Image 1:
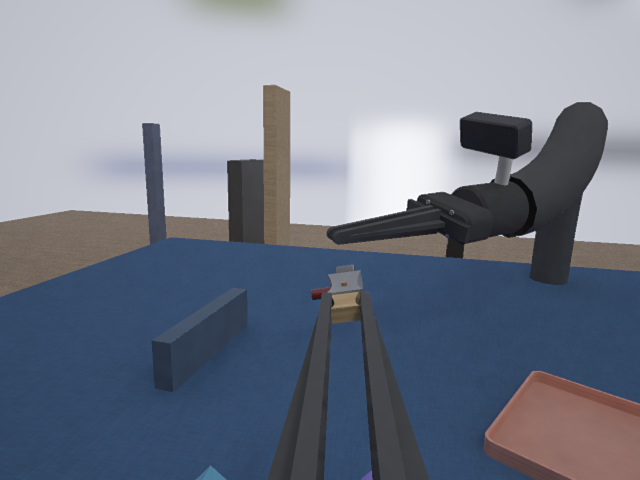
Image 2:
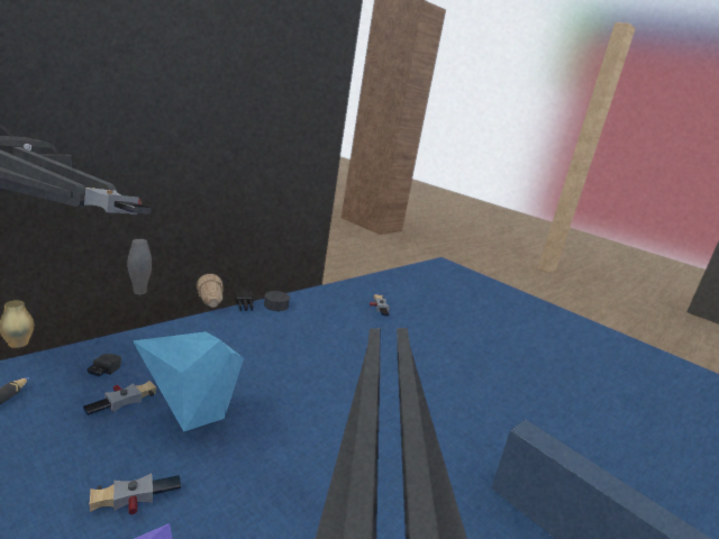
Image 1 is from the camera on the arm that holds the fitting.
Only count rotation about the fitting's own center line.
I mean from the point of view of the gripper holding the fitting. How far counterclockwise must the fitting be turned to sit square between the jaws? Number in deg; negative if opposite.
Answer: -8
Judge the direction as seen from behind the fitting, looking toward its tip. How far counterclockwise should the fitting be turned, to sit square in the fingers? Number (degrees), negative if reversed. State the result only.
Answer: -8
